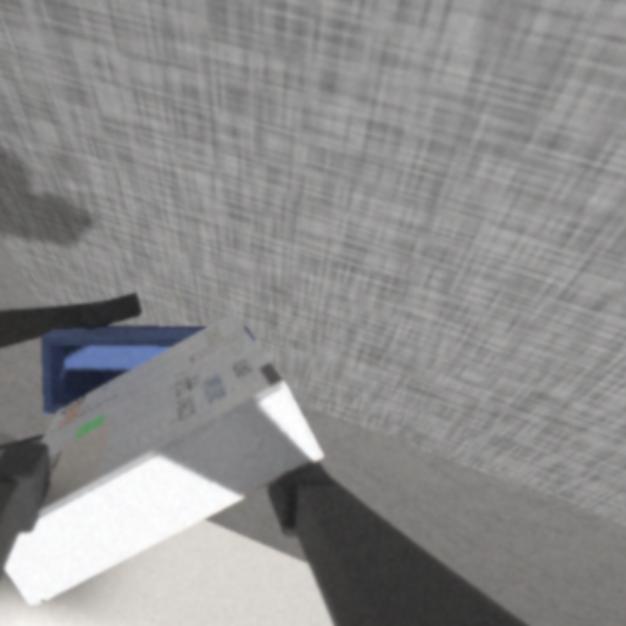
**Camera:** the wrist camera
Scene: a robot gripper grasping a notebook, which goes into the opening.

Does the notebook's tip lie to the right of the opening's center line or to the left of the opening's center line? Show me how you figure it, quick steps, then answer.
Tip at (156, 384), opening at (147, 377)
Gap along the axis ≈ 19.5 mm
Pushed straight in, it lands at (159, 373)
Its miss has a component of 11.9 px to the right
Scale that way ≈ 3.16 px/mm
Offset = 11.9 / 3.16 = 3.8 mm
Answer: right

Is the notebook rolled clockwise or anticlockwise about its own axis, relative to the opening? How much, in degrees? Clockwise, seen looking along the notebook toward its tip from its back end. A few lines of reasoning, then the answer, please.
Across its tip, its midline runs from (72, 430) to (243, 336)
Matched to the opening, that would run from (58, 383) to (254, 385)
So it's rolled about 30° anticlockwise
Answer: 30 degrees anticlockwise

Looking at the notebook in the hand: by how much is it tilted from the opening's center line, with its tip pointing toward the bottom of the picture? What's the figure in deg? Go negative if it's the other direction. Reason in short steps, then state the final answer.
Tip at (156, 384)
50 mm back along its center line: (154, 431)
If it were straight, that would be at (146, 423)
The difference has a component of 8.2 px toward the bottom of the picture
At about 4.3 px/mm, that's 8.2 / 4.3 = 1.9 mm
Its back end leans asin(1.9 / 50) = 2° that way, so its tip points toward the top of the picture
Answer: -2

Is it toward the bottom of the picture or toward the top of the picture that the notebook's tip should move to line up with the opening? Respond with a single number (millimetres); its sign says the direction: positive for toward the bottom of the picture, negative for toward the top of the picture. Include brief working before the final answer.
Tip at (156, 384), opening at (147, 377)
Gap along the axis ≈ 19.5 mm
Pushed straight in, it lands at (159, 373)
Its miss has a component of 3.9 px toward the top of the picture
Scale that way ≈ 3.13 px/mm
Offset = 3.9 / 3.13 = 1.2 mm
Answer: 1.2

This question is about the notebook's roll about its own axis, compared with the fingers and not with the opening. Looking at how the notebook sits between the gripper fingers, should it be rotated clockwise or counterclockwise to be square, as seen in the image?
Clockwise

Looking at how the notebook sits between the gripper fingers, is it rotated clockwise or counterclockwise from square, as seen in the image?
Counterclockwise

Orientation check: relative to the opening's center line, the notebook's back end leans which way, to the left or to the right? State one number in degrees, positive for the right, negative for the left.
2

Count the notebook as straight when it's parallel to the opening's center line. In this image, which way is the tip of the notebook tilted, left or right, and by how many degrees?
Left, 2 degrees
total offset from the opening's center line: 4.0 mm
